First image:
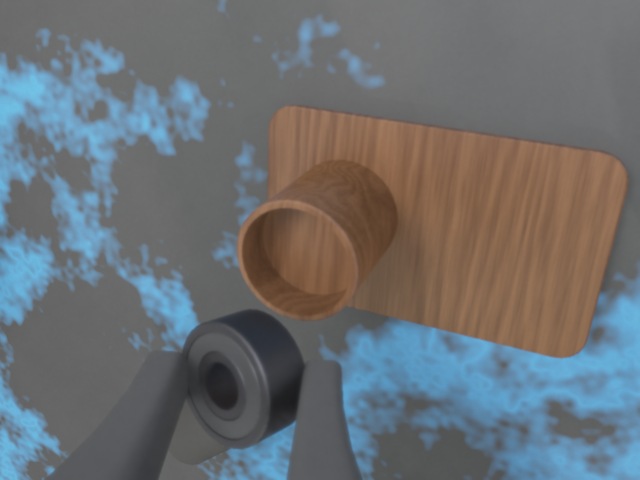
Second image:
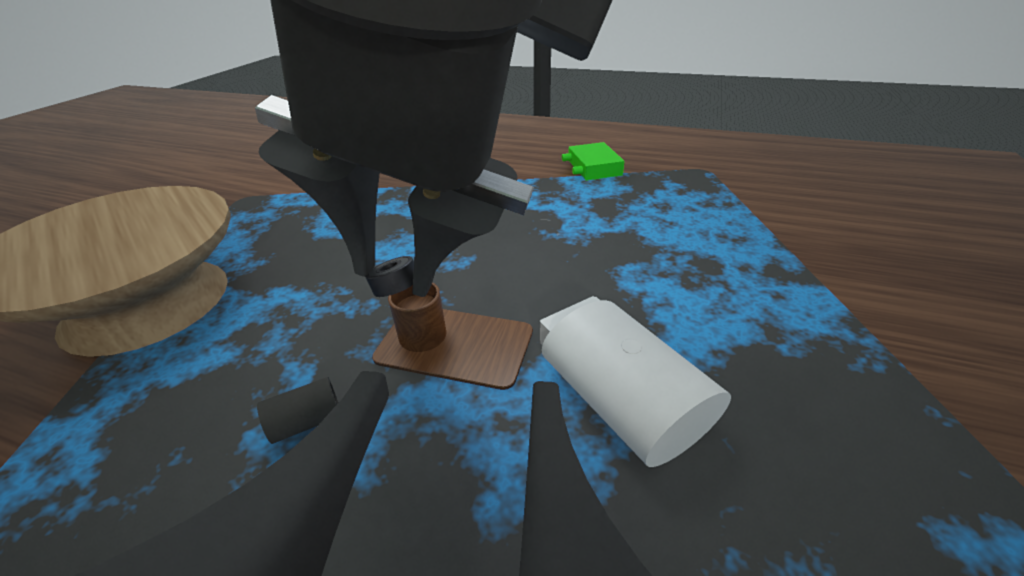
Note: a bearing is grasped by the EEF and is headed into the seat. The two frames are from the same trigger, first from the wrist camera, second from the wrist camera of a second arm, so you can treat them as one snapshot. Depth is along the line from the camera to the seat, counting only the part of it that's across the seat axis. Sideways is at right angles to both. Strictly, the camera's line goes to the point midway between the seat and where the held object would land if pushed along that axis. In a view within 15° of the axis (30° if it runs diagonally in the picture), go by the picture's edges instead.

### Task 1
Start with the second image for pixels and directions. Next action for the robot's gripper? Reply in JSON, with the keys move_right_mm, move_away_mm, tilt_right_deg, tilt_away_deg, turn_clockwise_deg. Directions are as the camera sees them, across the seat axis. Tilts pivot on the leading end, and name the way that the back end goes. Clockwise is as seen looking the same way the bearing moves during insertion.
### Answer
{"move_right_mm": 6.1, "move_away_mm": 11.2, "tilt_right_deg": 11, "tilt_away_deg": -18, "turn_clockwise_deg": 0}
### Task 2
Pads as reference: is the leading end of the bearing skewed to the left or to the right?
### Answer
Right
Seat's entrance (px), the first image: x=294, y=263
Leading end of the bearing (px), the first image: x=260, y=369
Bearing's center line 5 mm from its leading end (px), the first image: x=238, y=378
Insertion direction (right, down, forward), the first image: [0.37, -0.37, 0.85]
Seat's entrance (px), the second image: x=413, y=294
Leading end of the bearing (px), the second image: x=397, y=285
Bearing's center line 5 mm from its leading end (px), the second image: x=392, y=274
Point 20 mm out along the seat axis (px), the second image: x=406, y=258
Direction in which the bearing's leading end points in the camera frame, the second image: [0.30, 0.87, 0.39]
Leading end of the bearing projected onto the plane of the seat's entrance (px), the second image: x=403, y=312
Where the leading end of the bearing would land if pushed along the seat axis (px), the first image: x=296, y=325
